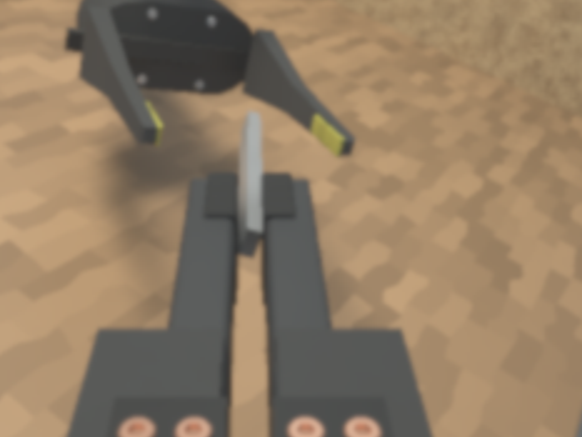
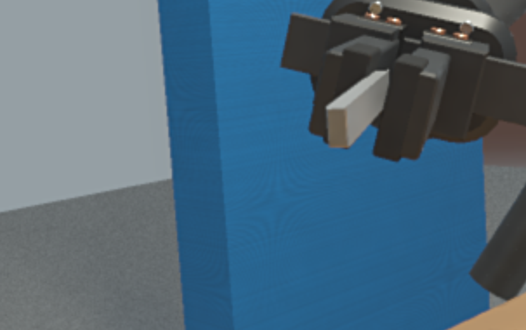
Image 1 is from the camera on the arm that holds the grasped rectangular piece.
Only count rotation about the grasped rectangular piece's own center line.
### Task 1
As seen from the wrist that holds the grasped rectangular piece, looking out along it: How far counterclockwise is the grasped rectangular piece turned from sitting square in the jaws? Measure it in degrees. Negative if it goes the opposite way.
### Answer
-17

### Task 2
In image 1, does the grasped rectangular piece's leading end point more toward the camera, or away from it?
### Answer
Away

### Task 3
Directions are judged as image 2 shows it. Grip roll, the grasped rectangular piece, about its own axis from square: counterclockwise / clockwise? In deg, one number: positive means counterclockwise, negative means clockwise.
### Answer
+17

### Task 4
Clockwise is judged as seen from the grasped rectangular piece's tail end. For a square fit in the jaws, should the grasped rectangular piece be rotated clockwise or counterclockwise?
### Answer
Counterclockwise

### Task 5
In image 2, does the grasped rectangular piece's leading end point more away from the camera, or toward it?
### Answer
Toward
